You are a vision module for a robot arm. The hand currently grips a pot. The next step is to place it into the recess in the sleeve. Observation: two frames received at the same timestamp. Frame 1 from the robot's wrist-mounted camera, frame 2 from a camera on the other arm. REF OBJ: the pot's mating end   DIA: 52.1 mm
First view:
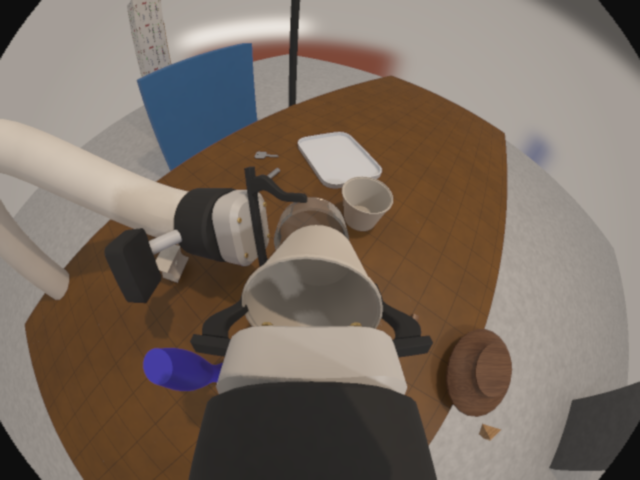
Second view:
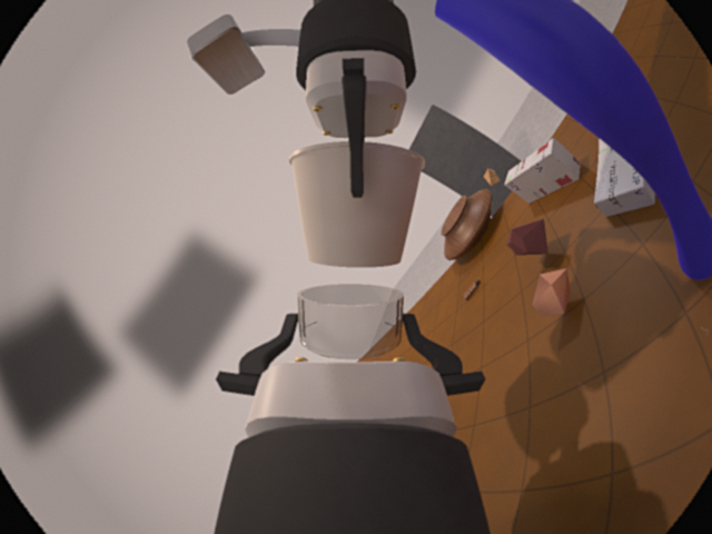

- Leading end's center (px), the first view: (317, 258)
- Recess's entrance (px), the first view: (311, 243)
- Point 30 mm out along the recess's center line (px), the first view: (311, 264)
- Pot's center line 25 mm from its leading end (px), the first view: (314, 280)
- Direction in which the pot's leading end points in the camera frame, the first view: [0.05, -0.48, 0.87]
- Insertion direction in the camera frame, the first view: [-0.03, -0.47, 0.88]
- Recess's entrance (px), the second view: (350, 292)
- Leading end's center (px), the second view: (354, 258)
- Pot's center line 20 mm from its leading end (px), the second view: (355, 223)
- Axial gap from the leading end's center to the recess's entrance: 18 mm
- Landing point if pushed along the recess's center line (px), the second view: (354, 291)
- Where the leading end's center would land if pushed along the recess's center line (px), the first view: (317, 245)

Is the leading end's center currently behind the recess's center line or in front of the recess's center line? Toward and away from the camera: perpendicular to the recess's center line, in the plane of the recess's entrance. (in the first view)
Behind

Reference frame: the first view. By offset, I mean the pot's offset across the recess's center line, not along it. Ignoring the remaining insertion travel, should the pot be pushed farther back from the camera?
No.

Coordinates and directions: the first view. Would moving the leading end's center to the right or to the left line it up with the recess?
Left

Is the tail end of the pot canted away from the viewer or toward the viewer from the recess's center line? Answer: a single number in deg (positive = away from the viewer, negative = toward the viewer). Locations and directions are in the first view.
1

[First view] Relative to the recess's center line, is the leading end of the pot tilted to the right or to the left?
Right

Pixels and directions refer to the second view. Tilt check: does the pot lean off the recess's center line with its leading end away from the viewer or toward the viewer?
Away

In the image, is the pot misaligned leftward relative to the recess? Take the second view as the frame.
No

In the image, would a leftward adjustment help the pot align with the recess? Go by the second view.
Yes
